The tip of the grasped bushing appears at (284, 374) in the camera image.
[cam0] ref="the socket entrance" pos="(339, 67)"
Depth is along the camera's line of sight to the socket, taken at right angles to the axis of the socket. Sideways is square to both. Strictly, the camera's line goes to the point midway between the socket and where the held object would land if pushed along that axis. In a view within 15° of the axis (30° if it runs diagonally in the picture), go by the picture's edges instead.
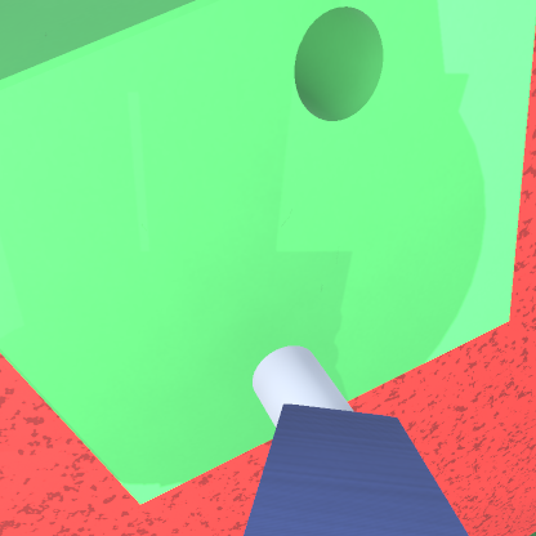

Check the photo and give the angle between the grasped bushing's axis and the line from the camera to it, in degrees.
46°
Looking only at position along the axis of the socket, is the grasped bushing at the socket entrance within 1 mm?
no
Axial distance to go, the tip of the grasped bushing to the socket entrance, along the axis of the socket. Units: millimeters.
9.0 mm
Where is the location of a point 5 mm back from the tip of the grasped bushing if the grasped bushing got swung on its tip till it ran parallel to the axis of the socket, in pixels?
(297, 395)
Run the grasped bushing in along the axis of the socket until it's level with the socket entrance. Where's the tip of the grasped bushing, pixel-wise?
(263, 339)
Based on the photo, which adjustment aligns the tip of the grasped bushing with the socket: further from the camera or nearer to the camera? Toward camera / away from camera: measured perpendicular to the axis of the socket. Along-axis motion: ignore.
nearer
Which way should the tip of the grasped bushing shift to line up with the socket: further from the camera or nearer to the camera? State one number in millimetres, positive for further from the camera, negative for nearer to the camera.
-23.1
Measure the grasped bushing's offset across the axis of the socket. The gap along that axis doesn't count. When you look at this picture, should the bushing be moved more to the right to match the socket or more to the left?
right
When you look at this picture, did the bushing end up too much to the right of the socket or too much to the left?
left
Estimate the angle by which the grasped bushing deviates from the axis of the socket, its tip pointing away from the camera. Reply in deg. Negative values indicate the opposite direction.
0
